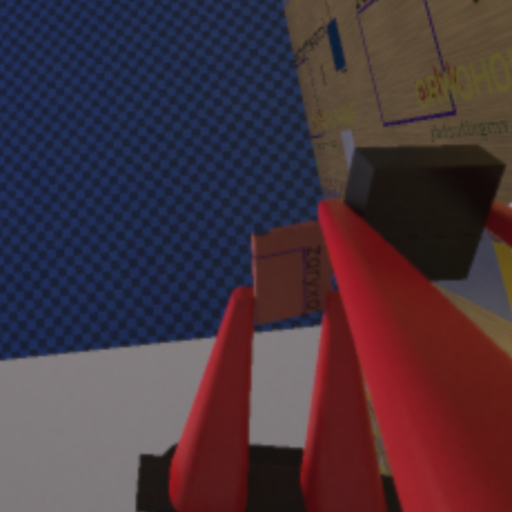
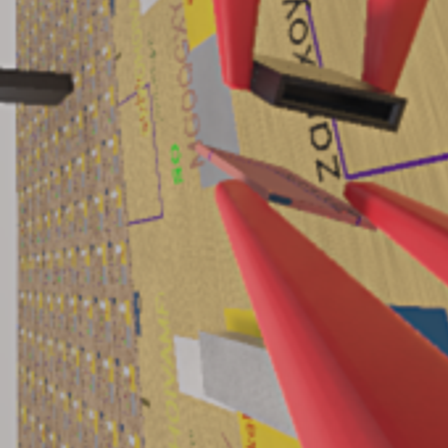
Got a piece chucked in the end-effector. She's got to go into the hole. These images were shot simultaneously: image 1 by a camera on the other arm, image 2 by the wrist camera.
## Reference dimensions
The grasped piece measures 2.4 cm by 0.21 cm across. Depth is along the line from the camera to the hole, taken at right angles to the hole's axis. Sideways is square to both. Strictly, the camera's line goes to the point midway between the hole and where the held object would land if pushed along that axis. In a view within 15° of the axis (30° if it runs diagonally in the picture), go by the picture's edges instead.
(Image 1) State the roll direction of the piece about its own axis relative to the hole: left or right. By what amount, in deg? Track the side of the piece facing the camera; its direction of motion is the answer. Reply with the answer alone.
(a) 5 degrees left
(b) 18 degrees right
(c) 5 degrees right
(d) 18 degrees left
c

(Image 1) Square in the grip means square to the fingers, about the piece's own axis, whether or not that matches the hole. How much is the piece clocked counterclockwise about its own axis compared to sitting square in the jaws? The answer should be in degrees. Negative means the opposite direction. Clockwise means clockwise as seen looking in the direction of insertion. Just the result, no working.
-16

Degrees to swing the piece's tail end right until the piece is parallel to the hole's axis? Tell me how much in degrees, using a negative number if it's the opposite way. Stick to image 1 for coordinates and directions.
-8

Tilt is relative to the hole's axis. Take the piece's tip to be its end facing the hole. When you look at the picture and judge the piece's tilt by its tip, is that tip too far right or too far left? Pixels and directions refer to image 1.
The tip is too far left.

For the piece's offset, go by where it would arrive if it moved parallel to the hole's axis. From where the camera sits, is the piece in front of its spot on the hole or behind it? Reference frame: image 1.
behind

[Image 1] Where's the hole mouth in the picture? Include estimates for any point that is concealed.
(397, 268)

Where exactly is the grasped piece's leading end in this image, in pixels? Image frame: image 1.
(292, 226)

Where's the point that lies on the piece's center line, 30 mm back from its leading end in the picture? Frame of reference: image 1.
(293, 309)

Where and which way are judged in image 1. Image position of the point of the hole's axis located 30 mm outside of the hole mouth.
(374, 353)

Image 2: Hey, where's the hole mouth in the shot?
(339, 103)

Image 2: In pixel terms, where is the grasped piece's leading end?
(240, 159)

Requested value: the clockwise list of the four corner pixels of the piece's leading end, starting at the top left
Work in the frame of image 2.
(197, 142), (285, 167), (282, 175), (194, 150)

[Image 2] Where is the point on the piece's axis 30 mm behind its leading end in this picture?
(317, 207)

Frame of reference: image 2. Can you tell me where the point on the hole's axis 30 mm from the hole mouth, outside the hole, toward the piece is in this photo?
(423, 144)

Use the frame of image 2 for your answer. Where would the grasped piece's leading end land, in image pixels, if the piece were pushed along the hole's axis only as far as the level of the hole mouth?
(238, 157)

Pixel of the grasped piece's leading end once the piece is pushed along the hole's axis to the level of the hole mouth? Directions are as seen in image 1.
(293, 222)
